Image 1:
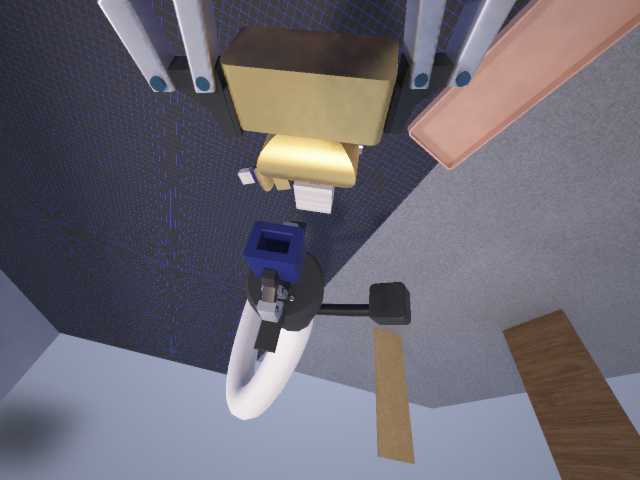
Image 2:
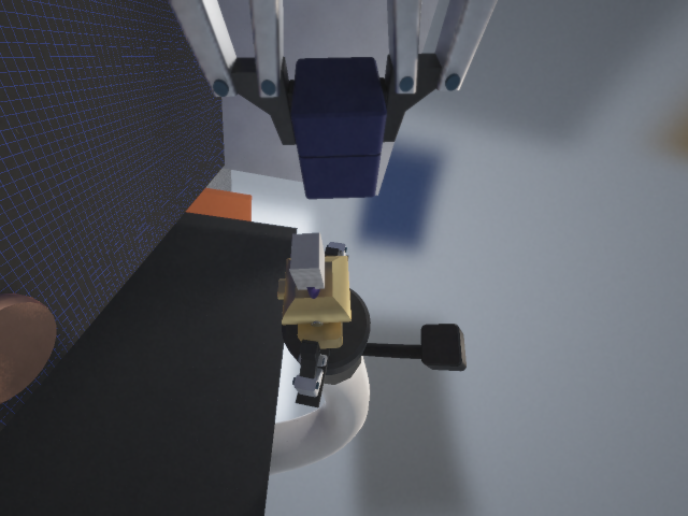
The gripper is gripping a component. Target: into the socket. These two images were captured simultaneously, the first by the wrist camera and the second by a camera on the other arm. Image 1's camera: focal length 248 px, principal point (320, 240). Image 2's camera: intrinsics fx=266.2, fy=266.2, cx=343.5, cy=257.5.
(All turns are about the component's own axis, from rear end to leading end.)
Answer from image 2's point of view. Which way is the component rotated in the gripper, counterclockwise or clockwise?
counterclockwise
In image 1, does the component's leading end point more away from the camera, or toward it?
away
